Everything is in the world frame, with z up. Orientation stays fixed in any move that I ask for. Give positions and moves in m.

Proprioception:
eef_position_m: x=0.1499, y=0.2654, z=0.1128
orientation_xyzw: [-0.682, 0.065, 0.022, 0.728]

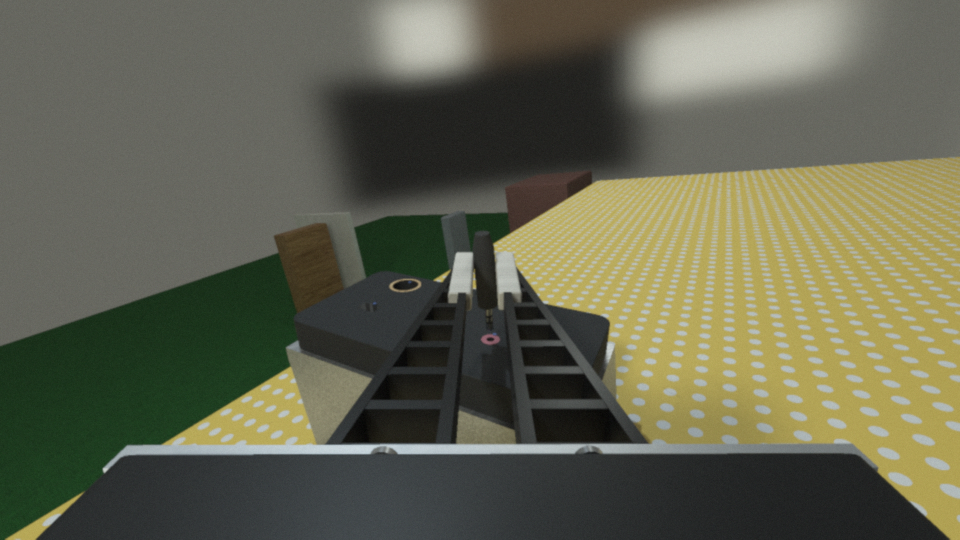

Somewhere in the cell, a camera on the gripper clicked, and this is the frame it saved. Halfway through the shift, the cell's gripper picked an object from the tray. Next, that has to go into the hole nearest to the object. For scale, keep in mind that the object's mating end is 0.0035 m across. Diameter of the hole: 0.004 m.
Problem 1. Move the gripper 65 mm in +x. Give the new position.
x=0.2149, y=0.2654, z=0.1128
